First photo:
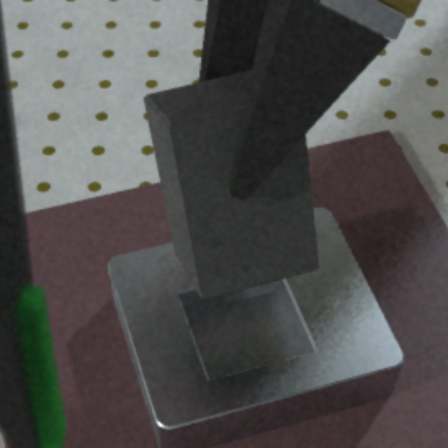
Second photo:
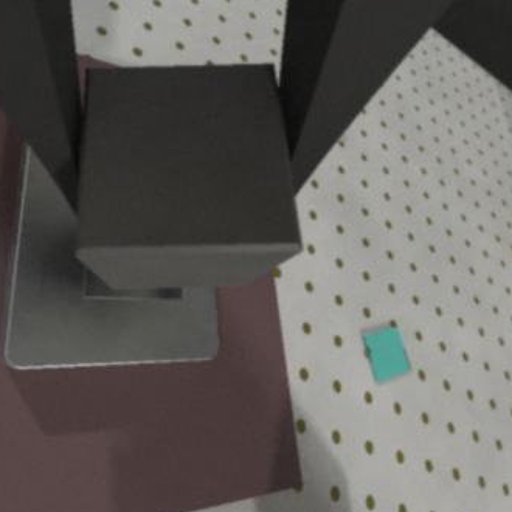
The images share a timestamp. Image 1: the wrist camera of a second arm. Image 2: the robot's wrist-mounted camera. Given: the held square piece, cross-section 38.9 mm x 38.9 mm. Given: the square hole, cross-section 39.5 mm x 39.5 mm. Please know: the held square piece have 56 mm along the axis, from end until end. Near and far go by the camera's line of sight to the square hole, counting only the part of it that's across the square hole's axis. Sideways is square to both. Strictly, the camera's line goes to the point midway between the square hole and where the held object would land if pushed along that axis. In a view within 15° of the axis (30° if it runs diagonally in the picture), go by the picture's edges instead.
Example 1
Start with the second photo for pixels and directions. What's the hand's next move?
Tilt the held square piece's rear end 12° down in the image and 24° farther from the camera, pivoting on its leading end. Move the held square piece 1.0 mm farther from the camera. Then push it straight in.

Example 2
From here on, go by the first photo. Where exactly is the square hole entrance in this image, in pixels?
(245, 320)

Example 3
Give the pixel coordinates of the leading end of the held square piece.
(244, 263)

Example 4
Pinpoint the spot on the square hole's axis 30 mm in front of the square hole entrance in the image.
(247, 268)

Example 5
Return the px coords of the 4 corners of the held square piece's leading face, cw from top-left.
(179, 257), (278, 231), (315, 270), (205, 300)

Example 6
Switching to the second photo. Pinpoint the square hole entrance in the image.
(137, 245)

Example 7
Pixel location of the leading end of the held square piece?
(175, 225)

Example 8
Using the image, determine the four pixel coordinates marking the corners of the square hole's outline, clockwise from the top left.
(90, 191), (179, 203), (183, 298), (86, 295)

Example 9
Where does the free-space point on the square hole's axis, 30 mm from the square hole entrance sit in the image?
(173, 225)

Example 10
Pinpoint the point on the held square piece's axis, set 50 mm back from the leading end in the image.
(182, 161)

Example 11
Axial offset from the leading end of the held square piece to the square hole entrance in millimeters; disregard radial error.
32.0 mm

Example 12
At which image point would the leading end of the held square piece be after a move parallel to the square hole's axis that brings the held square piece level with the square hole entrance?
(135, 247)

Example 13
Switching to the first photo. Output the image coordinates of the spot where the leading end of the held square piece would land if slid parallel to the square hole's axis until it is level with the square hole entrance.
(242, 319)
